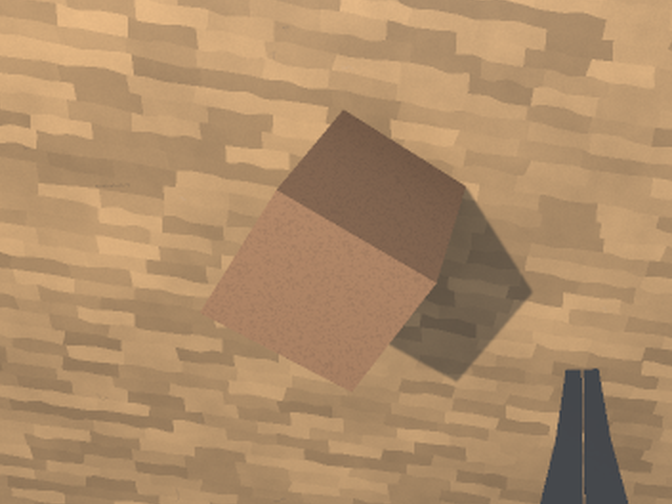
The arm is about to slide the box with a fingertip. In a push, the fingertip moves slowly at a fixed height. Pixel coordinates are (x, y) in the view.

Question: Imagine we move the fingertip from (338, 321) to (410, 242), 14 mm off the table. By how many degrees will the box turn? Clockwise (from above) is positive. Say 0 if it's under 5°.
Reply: -46
